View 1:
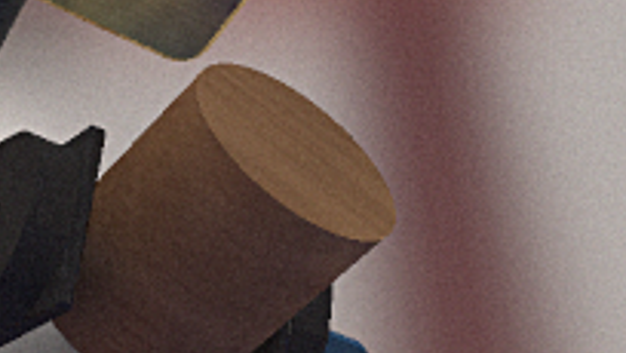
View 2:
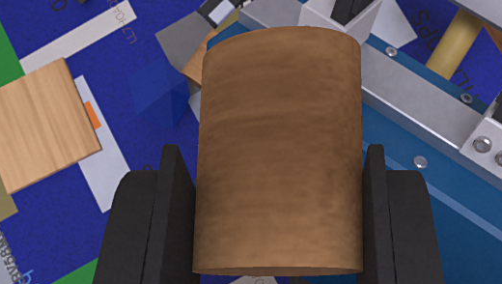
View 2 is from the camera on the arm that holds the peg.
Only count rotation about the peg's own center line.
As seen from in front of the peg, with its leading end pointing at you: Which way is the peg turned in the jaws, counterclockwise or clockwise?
Clockwise
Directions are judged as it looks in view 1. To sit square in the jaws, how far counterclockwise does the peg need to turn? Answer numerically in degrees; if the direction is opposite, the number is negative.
19.0
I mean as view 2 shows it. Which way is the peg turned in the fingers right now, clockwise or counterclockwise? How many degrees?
Counterclockwise, 19.0 degrees
